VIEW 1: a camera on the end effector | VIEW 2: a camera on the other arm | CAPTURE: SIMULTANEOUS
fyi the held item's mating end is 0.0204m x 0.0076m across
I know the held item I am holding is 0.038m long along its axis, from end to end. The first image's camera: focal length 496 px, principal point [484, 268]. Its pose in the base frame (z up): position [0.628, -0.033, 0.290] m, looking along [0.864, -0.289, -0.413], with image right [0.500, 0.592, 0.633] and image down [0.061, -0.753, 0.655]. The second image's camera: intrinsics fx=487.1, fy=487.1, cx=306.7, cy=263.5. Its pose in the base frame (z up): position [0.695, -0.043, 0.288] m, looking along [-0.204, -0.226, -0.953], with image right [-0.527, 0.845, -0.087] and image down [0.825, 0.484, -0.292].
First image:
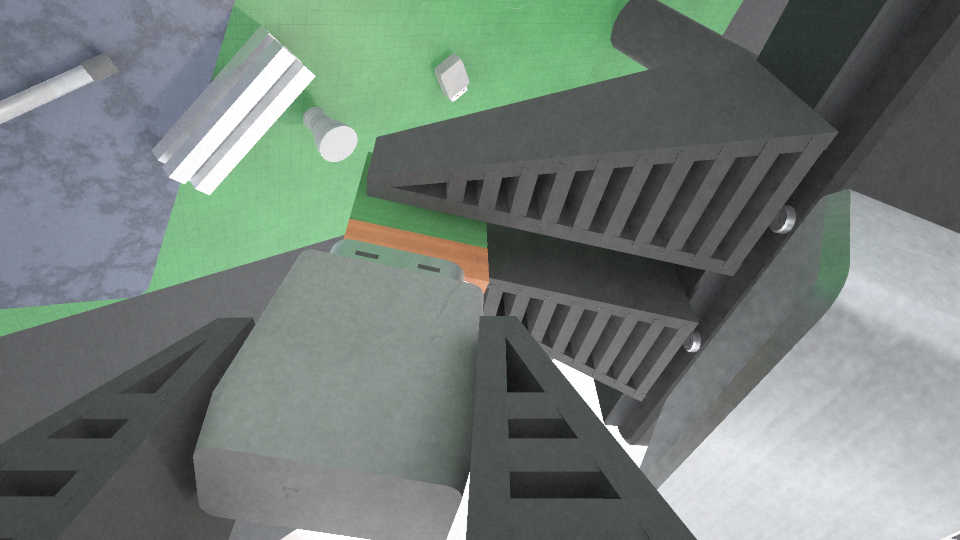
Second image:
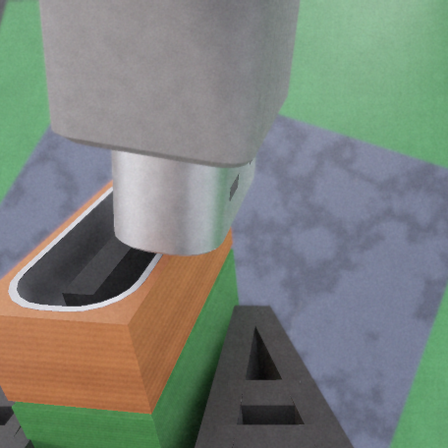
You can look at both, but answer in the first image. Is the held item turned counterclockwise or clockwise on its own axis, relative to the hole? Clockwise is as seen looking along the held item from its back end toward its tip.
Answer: Counterclockwise
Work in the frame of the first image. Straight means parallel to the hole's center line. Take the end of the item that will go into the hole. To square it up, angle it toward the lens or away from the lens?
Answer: Toward the lens
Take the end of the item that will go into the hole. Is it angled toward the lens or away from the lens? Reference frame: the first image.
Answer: Away from the lens
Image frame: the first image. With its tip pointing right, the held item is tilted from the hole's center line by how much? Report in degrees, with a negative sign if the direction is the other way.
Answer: 4.6
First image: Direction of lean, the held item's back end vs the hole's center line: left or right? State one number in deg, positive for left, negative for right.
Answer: 4.6
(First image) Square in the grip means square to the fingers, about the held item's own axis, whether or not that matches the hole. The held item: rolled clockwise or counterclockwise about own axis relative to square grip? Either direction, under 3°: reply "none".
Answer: Clockwise
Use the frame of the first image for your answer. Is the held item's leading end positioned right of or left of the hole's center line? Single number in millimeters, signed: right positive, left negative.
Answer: -2
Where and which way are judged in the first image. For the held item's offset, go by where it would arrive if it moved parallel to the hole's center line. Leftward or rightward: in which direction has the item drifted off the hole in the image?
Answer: Leftward
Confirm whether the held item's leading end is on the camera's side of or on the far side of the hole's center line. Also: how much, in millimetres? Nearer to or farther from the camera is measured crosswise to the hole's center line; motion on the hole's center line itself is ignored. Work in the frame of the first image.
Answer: 6 mm to the camera's side
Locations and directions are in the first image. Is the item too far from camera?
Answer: No
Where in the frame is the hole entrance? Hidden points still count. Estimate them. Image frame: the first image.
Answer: [410, 290]
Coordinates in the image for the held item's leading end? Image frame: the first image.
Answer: [398, 270]
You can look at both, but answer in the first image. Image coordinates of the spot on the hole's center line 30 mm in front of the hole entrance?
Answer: [389, 470]
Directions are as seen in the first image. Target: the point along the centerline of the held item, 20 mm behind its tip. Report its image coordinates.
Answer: [370, 362]
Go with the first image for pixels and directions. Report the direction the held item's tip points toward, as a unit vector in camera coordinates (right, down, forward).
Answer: [0.02, -0.55, 0.84]
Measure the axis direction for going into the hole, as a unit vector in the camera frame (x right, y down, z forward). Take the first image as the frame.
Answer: [-0.03, -0.68, 0.73]
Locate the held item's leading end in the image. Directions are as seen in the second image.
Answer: [196, 200]
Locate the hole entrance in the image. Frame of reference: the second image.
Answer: [124, 227]
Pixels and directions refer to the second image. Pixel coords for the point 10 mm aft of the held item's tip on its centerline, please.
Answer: [202, 76]
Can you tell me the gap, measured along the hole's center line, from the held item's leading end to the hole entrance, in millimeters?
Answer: 1
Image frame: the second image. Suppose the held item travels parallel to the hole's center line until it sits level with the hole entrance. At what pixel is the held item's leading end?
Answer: [198, 214]
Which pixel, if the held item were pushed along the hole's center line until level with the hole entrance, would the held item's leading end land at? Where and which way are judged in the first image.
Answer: [399, 263]
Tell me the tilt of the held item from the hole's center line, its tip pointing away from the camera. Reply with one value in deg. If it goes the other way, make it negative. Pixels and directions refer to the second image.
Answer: -1.2
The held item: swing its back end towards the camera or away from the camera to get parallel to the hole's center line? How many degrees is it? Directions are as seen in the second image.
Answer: 1.2° towards
